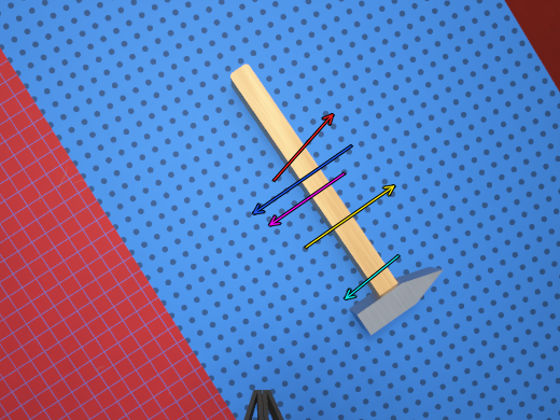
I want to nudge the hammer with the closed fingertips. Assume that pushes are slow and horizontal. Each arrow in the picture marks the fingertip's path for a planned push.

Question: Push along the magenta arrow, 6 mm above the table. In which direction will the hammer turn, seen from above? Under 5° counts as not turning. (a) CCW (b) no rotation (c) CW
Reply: a
